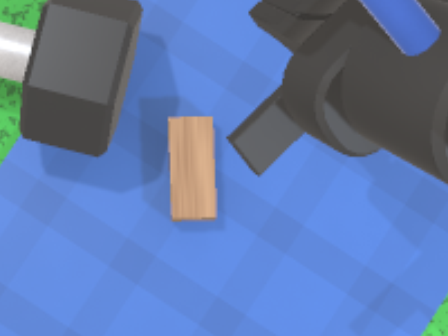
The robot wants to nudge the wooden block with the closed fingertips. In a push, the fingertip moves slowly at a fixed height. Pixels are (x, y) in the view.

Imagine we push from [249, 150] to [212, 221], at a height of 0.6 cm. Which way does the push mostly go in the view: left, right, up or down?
down

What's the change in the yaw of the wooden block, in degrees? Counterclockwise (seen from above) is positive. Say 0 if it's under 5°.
-13
